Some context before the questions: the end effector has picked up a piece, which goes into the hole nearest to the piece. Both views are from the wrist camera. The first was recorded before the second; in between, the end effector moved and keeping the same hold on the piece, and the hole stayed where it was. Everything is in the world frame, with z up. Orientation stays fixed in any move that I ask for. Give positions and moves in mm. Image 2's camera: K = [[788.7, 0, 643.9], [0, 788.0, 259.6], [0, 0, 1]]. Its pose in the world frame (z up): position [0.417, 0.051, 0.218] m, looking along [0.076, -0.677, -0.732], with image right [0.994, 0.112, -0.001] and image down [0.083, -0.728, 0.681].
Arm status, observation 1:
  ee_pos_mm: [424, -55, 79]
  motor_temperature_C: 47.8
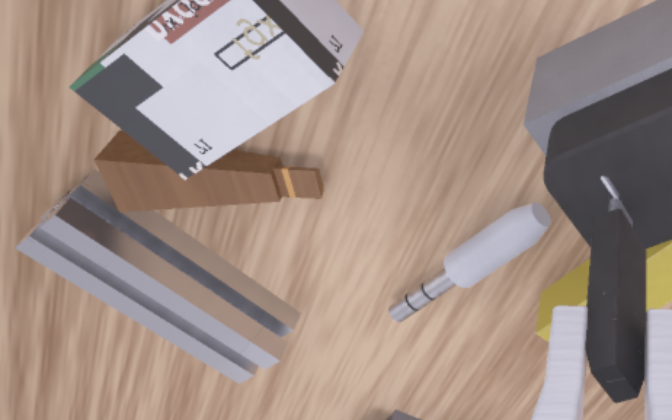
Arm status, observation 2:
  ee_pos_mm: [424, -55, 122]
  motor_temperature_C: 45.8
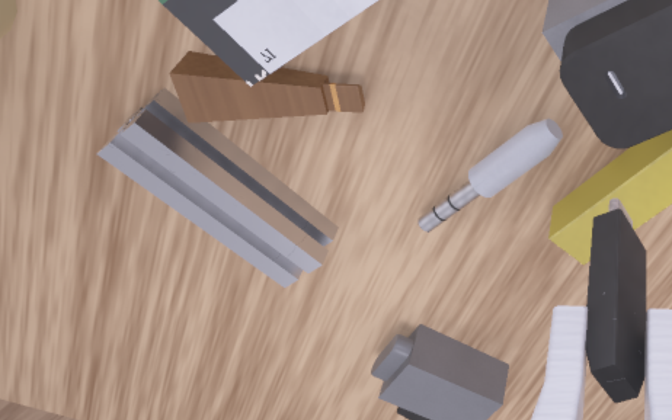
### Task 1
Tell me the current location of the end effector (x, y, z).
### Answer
[424, -55, 122]
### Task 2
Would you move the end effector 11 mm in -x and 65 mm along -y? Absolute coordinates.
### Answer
[413, -120, 122]
